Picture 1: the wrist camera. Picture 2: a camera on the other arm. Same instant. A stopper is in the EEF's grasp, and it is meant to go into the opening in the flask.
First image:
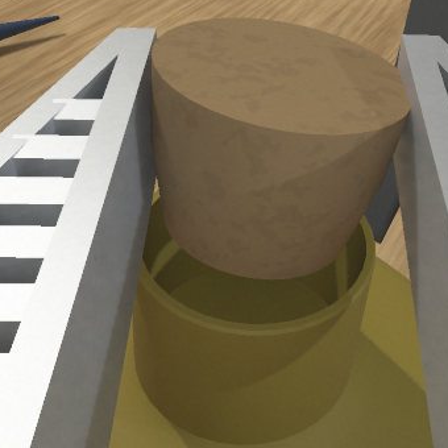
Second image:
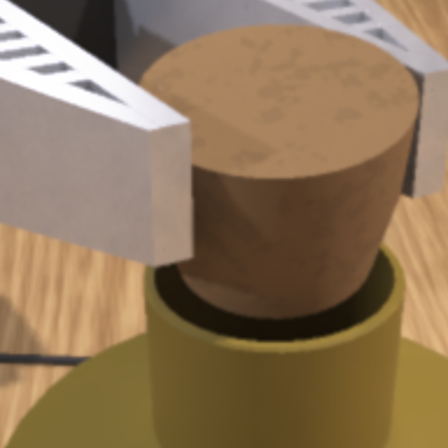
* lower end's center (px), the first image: (256, 218)
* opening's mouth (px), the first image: (255, 234)
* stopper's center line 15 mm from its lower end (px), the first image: (275, 122)
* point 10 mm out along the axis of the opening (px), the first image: (260, 179)
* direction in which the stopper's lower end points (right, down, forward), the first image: [-0.19, 0.86, 0.47]
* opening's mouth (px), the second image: (273, 272)
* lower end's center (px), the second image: (274, 251)
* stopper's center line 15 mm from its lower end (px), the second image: (275, 152)
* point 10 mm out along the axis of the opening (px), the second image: (275, 203)
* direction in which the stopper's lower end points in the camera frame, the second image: [0.04, 0.69, 0.72]
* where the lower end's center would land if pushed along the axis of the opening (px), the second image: (273, 272)
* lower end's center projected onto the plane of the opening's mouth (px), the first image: (255, 234)
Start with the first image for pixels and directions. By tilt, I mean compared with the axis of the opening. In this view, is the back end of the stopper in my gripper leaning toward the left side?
No
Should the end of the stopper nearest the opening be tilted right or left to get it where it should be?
right
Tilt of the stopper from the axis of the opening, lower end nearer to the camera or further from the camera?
nearer
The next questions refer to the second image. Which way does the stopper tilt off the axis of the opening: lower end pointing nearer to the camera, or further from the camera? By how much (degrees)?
8° further
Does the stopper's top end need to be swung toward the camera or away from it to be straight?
The top end needs to be swung away from the camera.
